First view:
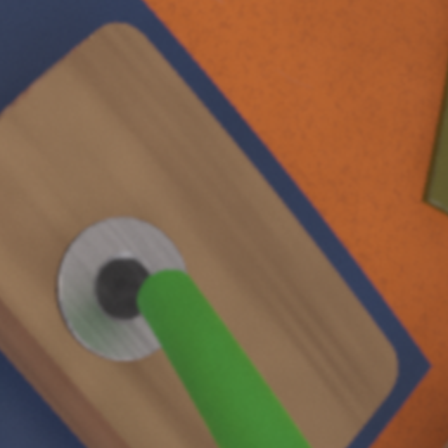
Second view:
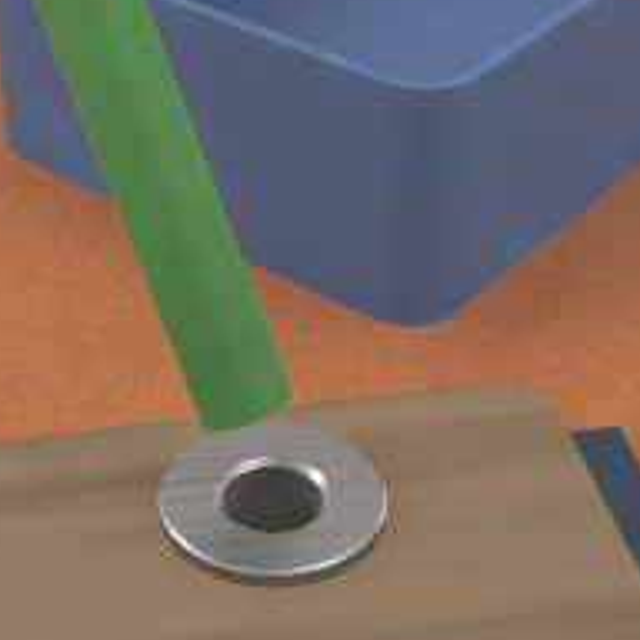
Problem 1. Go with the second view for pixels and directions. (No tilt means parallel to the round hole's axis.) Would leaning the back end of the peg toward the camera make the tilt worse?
No
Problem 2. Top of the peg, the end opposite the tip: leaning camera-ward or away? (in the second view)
Away
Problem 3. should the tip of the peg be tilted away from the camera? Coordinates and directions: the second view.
yes
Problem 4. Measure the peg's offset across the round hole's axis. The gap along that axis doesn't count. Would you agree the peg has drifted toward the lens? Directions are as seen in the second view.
Yes
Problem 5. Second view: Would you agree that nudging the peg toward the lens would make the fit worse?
Yes
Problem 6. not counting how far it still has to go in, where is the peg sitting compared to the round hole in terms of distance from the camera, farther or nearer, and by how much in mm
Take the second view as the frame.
nearer, 0.8 mm
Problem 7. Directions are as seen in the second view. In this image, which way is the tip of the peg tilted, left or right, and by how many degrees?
Right, 20 degrees
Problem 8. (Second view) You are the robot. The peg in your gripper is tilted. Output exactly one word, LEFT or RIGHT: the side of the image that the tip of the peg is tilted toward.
RIGHT
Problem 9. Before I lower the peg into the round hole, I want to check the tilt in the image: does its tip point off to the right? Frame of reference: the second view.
Yes
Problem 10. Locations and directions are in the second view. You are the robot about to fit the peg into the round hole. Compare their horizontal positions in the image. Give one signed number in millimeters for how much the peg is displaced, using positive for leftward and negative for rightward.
+3.1 mm
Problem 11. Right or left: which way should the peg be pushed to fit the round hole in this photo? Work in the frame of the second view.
It should be pushed to the right.
